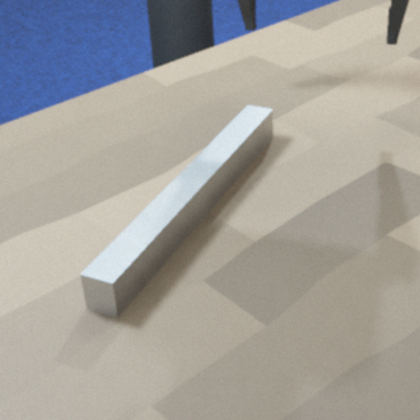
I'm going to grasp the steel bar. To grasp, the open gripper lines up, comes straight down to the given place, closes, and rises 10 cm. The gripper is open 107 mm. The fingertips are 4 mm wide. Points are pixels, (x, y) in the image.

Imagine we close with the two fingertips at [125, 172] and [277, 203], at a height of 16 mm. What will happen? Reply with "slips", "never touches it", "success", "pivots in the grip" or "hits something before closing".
success
